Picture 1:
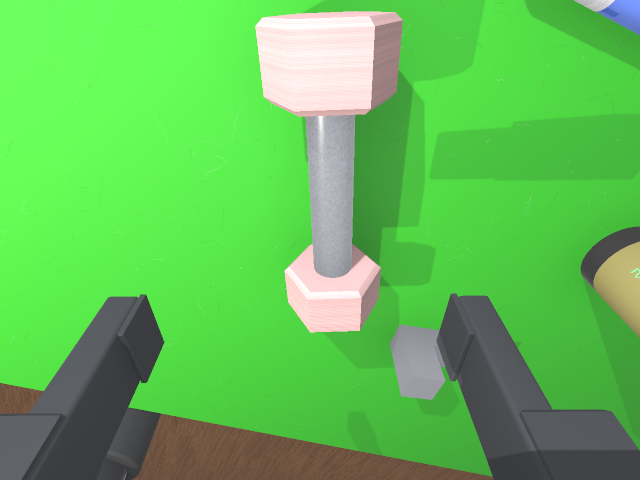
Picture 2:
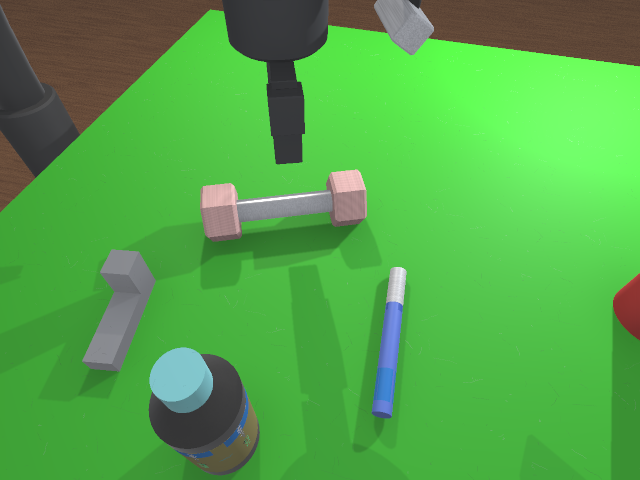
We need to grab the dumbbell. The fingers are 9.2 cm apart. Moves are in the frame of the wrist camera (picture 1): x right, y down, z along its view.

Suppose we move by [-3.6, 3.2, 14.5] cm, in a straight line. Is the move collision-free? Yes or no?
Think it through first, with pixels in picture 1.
Path of the gripper's tip: [300, 318] to [262, 318]
Height above the table: 12.2 cm to 2.2 cm
After 10.5 cm, a finger hits the dumbbell at [346, 305].
Answer: No

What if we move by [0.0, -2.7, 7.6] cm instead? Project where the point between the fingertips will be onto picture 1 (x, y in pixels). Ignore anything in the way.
[308, 237]

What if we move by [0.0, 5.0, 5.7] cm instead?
[306, 395]

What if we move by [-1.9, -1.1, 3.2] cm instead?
[259, 273]

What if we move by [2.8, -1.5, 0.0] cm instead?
[386, 272]
